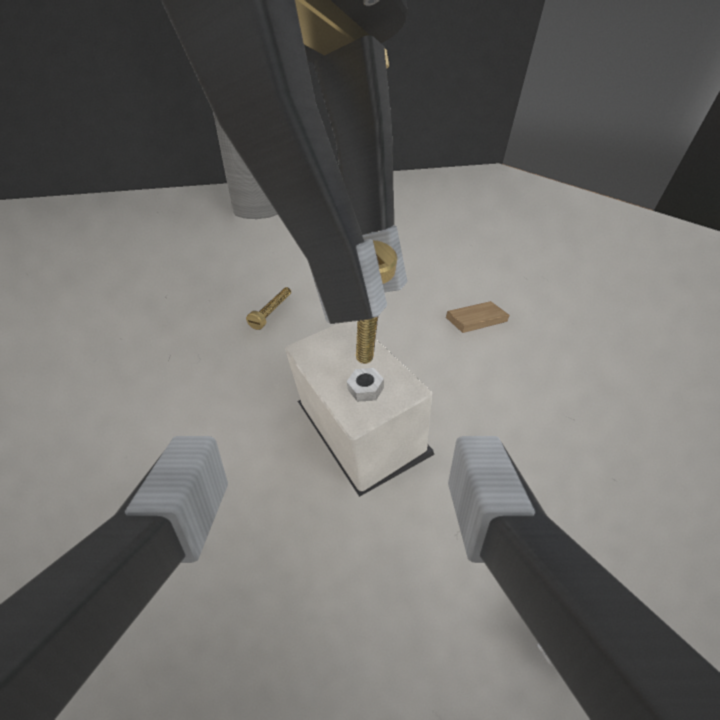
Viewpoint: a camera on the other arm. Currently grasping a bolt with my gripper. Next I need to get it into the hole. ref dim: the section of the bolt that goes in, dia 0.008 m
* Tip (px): [364, 356]
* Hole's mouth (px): [365, 380]
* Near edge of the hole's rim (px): [365, 387]
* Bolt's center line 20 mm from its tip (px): [366, 327]
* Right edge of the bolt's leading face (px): [373, 356]
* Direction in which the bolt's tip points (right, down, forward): [-0.04, 0.56, 0.83]
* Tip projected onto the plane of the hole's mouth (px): [366, 376]
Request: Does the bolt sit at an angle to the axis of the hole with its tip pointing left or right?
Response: Left
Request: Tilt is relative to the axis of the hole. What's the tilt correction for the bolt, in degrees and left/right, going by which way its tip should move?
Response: 6° right
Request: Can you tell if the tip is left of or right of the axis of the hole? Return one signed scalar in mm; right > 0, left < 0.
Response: 0.8
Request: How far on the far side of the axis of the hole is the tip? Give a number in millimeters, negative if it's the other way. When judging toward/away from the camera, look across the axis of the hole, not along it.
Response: 2.1
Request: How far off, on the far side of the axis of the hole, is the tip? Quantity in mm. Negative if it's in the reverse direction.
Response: 2.1
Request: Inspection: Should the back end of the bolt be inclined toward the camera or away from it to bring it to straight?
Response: The back end should be inclined 12° away from the camera.
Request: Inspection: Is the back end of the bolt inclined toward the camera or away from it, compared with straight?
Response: The back end is inclined 12° toward the camera.
